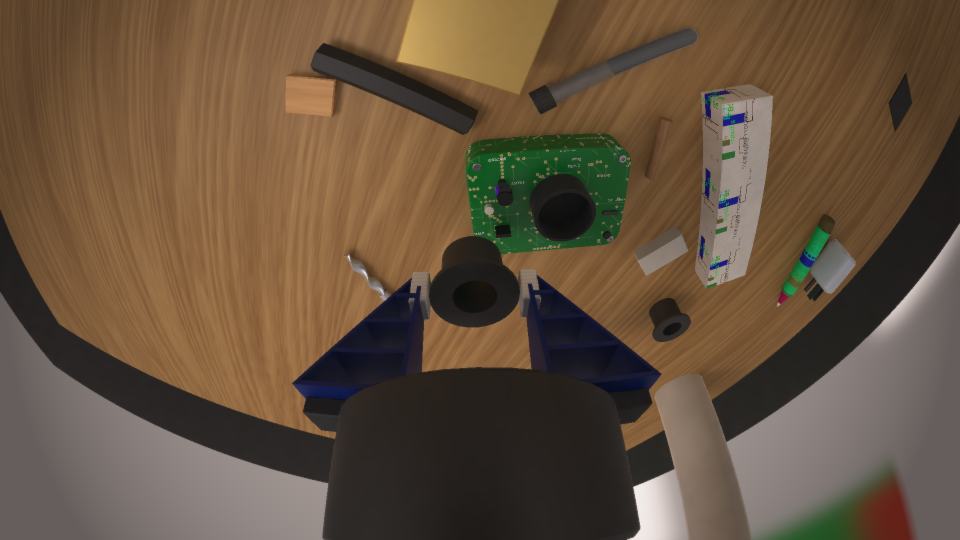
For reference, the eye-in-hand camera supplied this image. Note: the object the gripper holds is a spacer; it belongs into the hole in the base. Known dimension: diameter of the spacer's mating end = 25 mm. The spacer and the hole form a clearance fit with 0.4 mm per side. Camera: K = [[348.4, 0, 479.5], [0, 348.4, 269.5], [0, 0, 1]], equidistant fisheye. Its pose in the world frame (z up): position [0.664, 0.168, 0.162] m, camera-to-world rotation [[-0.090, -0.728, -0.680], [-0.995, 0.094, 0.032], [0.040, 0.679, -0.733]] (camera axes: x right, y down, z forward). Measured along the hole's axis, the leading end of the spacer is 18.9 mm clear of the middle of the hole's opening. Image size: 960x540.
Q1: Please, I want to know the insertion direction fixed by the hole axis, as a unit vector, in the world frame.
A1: [0.00, 0.00, -1.00]
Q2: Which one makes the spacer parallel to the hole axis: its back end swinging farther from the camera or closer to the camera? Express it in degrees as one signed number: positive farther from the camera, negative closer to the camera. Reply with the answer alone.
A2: +3
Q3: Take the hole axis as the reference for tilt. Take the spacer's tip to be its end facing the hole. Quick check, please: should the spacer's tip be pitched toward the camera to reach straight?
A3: Yes
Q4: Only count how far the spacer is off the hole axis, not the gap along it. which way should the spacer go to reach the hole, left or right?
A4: right
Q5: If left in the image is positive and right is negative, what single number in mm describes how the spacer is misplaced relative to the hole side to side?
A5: +44.2 mm
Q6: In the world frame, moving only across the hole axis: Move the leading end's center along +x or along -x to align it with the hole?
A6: +x
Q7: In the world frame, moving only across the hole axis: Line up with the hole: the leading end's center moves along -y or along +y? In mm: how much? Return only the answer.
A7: 44.0 mm -y
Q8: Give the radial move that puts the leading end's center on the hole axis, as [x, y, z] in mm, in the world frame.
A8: [4.7, -44.0, 0.0]
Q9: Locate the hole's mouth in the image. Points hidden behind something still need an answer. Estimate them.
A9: (565, 217)
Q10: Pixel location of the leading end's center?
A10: (471, 260)
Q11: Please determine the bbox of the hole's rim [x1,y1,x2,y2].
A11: [538, 192, 592, 239]
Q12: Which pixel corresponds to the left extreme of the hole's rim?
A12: (538, 222)
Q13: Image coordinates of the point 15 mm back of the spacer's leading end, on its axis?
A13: (473, 284)
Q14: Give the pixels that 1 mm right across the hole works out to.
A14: 2.1
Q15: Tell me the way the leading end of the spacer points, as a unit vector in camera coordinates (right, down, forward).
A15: [-0.07, -0.63, 0.77]
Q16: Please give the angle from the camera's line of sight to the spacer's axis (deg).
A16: 38
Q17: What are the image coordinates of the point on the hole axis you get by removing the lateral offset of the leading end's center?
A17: (576, 242)
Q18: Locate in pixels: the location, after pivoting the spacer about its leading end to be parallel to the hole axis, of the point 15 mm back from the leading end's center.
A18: (472, 286)
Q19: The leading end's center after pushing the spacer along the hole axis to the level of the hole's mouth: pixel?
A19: (470, 233)
